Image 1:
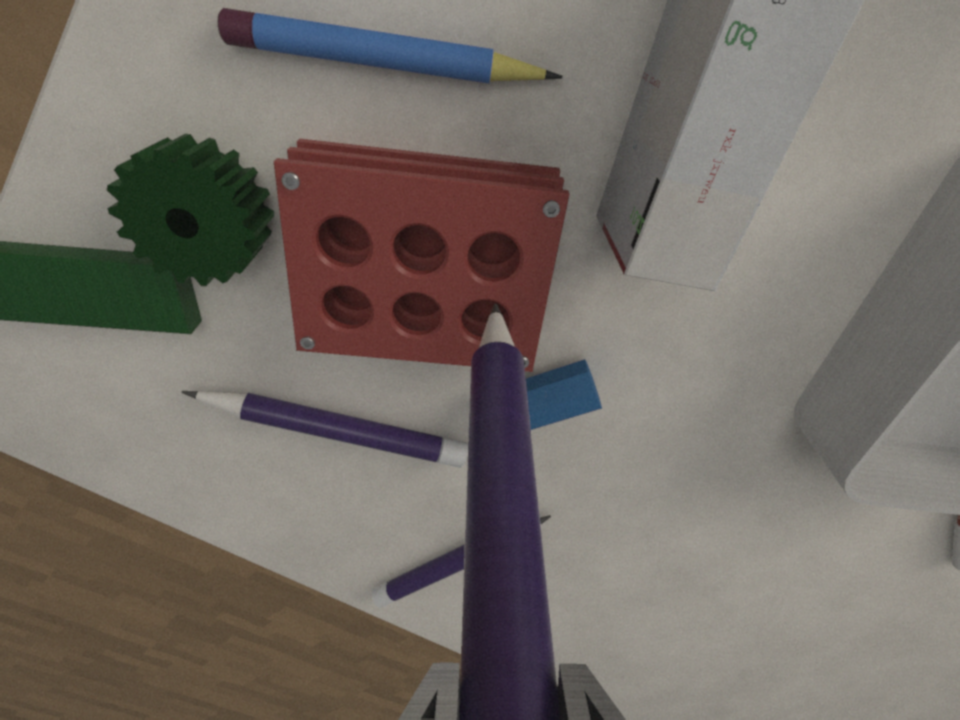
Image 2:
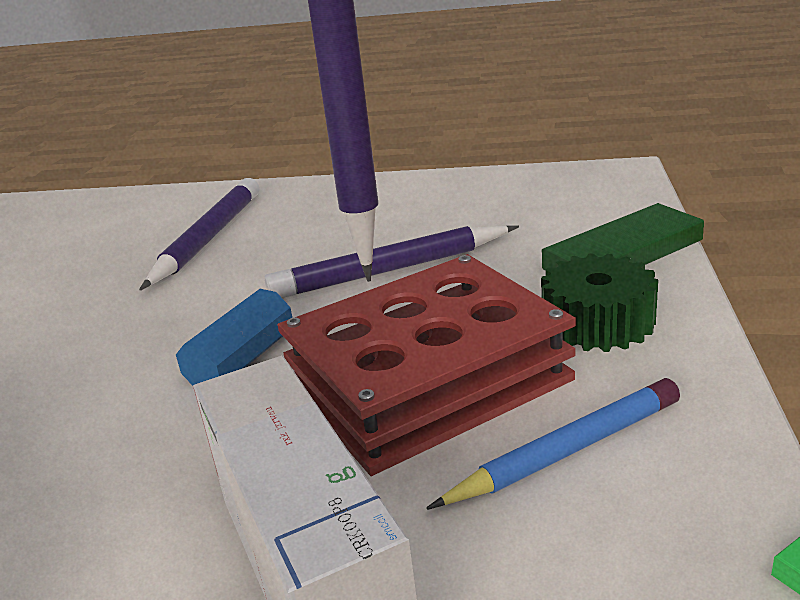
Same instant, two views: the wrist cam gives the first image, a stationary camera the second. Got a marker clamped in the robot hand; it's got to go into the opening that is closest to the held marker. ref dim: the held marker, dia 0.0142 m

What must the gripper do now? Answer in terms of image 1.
It's lined up and straight, so push it straight in.
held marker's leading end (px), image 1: (495, 306)
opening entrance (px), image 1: (493, 259)
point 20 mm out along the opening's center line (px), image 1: (494, 285)
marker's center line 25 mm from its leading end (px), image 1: (496, 351)
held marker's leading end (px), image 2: (369, 280)
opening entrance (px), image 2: (379, 354)
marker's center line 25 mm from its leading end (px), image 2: (360, 219)
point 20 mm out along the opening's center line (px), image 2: (373, 311)
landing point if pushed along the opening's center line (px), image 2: (379, 354)
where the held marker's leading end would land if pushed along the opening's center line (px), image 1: (493, 260)

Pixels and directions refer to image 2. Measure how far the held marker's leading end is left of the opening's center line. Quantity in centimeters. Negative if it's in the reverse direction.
0.02
